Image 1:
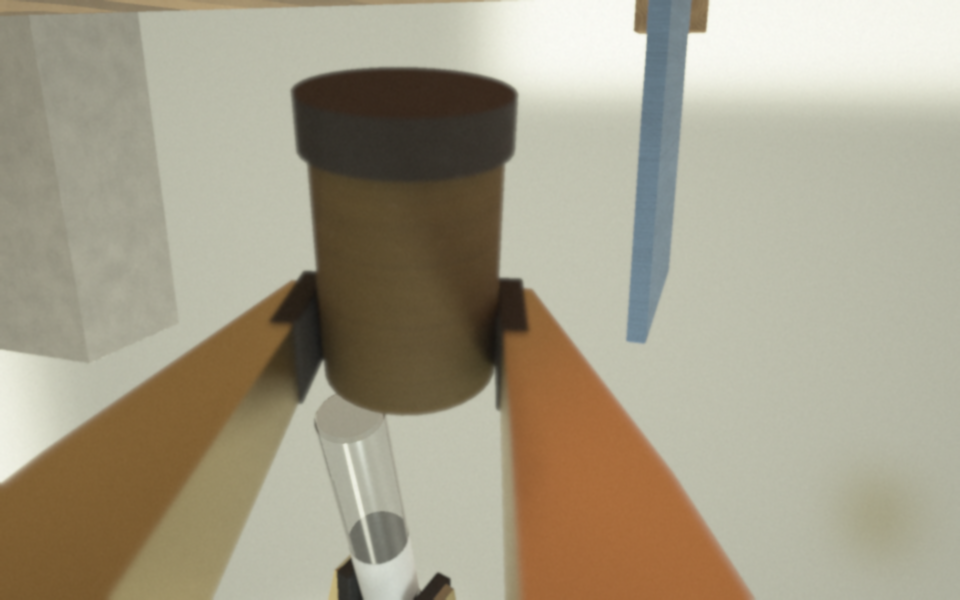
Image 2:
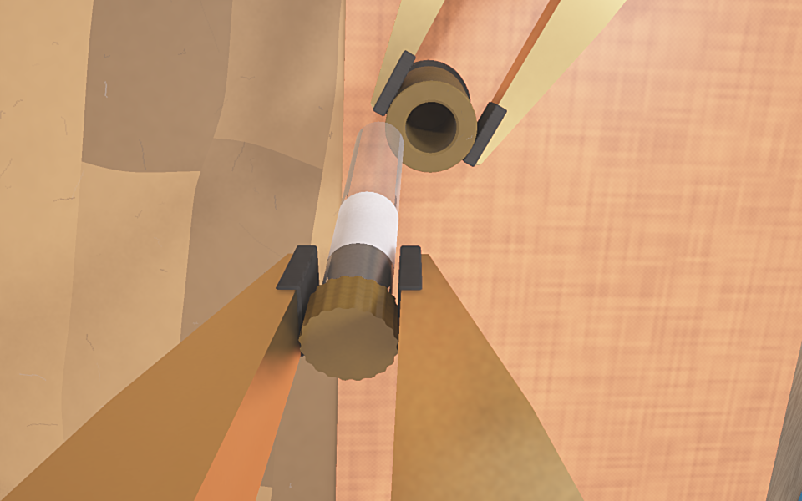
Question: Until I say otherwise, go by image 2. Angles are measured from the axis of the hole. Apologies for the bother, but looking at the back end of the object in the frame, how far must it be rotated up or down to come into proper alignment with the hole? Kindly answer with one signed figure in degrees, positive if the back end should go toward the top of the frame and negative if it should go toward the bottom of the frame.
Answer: +11°
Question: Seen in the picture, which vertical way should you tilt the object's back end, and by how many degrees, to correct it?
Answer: Up, 11°
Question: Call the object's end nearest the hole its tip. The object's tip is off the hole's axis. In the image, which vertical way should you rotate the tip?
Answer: Down
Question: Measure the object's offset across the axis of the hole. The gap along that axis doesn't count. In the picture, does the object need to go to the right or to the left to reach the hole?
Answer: It needs to go to the right.
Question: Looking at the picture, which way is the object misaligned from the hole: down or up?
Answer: Down
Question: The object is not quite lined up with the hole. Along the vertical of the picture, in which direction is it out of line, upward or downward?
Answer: Downward
